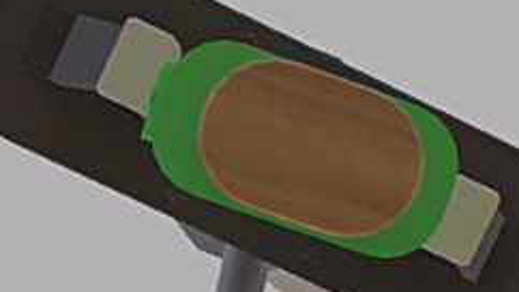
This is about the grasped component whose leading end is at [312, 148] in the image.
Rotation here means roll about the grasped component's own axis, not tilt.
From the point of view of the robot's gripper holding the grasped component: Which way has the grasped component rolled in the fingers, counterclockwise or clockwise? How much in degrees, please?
6° clockwise

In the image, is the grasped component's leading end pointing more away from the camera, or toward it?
toward
